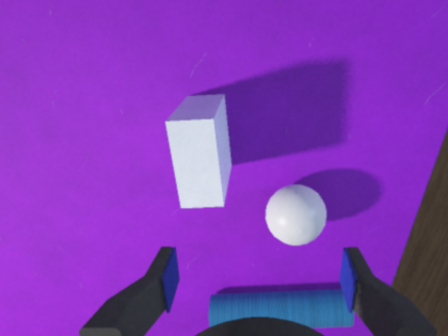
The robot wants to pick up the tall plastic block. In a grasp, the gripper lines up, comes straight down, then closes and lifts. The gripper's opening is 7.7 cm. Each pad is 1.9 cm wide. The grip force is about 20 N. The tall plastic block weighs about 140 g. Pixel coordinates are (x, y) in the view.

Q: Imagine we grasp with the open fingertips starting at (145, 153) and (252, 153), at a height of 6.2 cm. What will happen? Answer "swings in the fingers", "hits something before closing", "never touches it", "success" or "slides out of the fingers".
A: success
